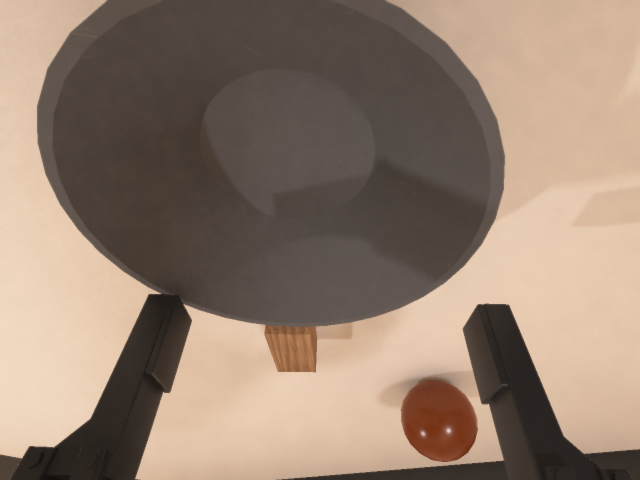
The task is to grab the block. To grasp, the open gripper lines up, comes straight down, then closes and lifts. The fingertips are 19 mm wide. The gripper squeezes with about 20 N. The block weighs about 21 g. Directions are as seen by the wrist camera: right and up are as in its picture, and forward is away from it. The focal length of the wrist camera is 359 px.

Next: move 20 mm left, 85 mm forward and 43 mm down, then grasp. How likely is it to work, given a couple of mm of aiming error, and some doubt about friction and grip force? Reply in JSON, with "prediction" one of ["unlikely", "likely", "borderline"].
{"prediction": "borderline"}

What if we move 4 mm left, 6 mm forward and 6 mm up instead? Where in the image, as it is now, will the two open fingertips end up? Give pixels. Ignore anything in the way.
[182, 289] and [453, 297]

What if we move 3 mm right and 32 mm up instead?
[195, 225] and [477, 232]

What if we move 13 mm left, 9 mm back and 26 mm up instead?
[141, 242] and [444, 250]

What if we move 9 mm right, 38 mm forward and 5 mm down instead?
[233, 303] and [455, 310]

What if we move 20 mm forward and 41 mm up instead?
[203, 208] and [450, 213]

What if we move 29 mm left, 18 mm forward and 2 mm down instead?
[136, 304] and [384, 311]

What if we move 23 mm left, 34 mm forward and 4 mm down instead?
[164, 302] and [390, 308]
